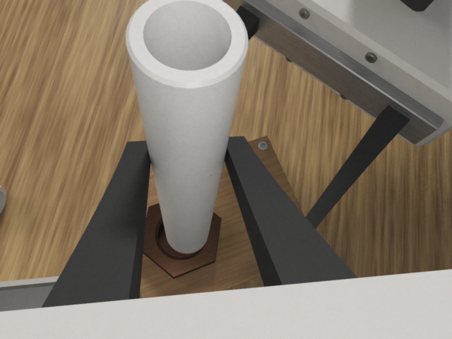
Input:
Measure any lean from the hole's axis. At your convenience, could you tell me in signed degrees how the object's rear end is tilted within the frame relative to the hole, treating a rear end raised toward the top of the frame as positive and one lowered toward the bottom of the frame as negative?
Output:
+3.5°
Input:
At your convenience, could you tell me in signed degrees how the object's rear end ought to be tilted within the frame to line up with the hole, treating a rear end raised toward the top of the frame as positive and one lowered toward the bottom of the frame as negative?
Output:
-3.5°
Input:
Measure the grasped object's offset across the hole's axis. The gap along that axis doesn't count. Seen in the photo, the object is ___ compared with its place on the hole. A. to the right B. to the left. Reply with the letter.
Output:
A
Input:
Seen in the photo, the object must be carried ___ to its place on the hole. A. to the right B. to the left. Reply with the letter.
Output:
B
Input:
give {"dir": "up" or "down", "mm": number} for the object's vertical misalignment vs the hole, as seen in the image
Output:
{"dir": "down", "mm": 4}
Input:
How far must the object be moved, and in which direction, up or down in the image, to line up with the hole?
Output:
4 mm up
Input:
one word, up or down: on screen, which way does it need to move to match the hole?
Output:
up
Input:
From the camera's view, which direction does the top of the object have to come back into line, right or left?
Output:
Right
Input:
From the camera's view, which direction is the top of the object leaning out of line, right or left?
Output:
Left
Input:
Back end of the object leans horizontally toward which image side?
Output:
Left
